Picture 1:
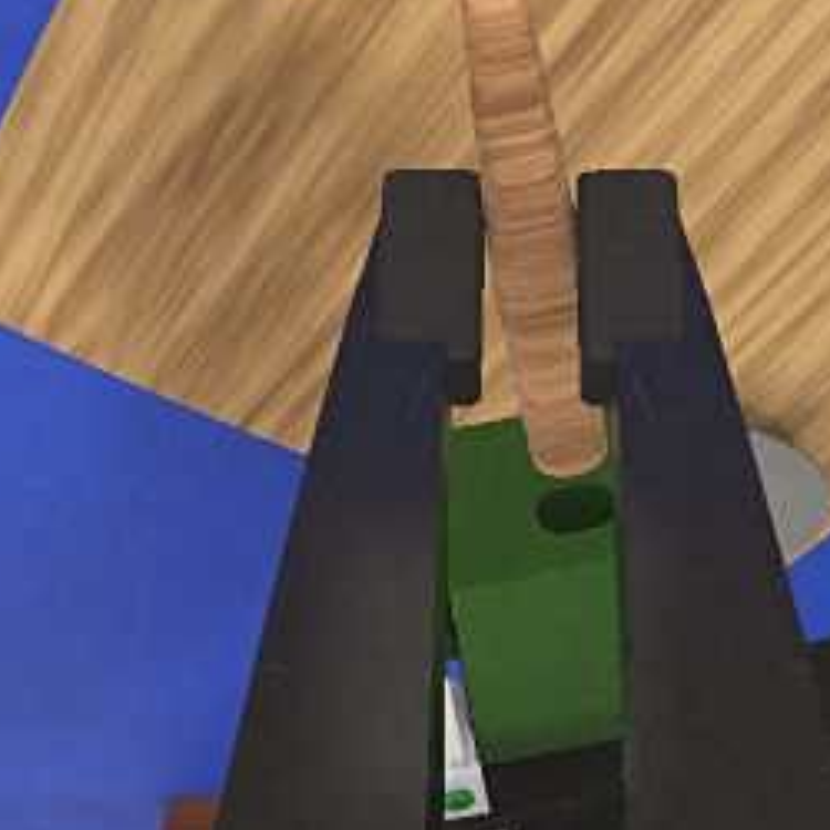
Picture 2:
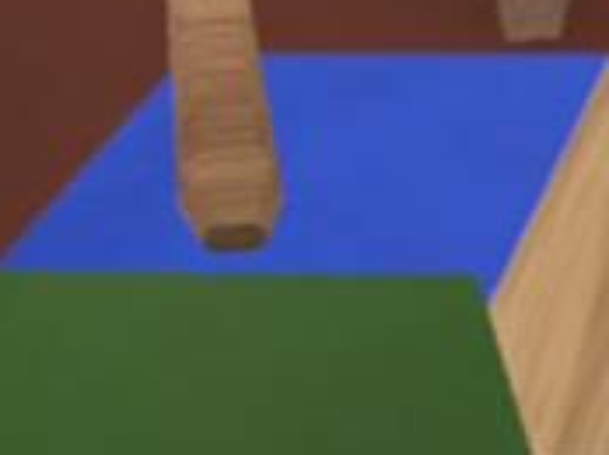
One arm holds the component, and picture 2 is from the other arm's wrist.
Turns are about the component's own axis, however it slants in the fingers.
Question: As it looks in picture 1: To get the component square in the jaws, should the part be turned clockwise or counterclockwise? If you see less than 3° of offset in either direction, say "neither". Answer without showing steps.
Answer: Clockwise
